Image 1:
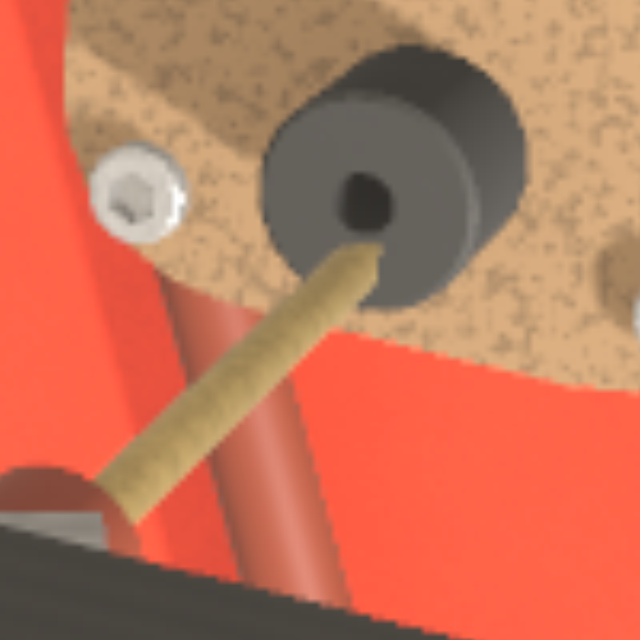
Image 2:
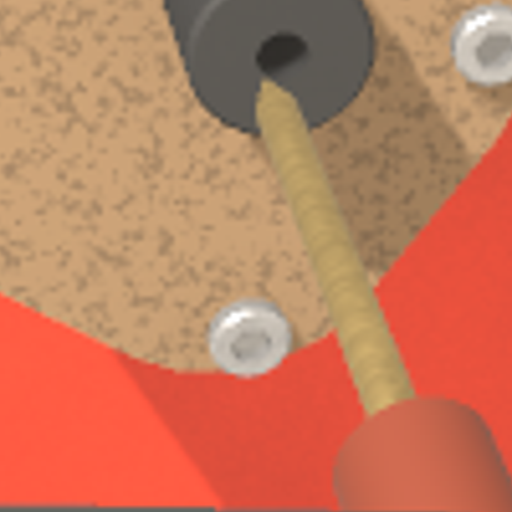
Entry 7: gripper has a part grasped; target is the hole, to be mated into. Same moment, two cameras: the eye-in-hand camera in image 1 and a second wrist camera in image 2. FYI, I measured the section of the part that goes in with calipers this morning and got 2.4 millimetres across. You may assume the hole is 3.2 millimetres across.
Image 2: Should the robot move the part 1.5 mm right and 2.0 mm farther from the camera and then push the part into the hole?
Yes. It's already straight, so go ahead.
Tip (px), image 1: [376, 246]
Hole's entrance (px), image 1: [363, 203]
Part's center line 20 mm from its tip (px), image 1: [228, 390]
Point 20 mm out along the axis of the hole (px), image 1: [221, 334]
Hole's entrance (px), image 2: [283, 56]
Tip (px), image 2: [265, 81]
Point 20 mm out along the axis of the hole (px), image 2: [351, 221]
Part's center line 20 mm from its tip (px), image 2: [334, 259]
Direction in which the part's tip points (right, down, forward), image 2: [-0.36, -0.46, 0.81]
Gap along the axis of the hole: 5.8 mm
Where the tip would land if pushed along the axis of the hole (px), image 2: [248, 38]
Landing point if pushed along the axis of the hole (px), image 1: [412, 212]
